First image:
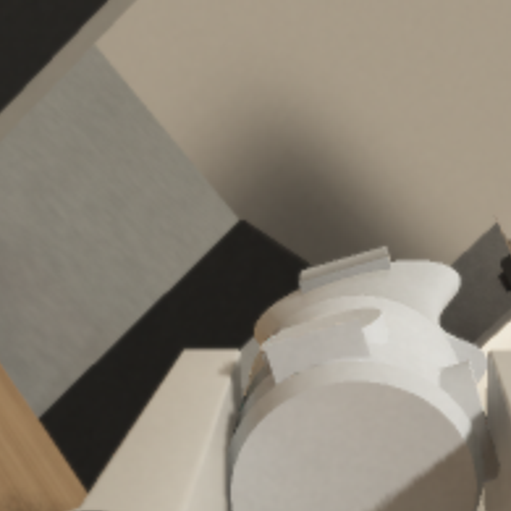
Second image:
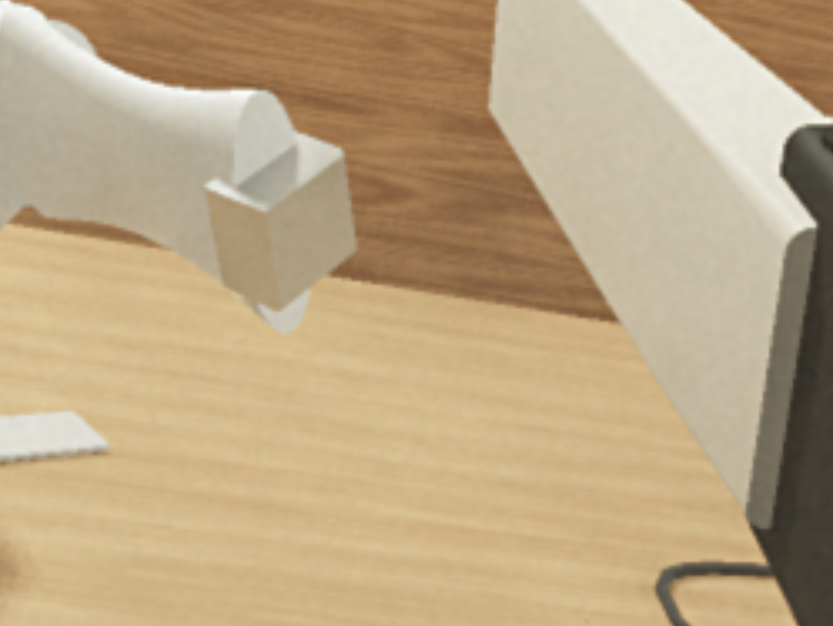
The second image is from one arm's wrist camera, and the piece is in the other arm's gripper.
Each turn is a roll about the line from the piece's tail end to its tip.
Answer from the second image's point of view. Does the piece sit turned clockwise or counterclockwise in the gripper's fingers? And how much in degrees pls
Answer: 17 degrees clockwise
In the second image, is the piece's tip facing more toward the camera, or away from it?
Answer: toward
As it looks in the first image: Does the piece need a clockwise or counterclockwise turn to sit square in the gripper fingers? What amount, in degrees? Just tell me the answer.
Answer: 17 degrees clockwise
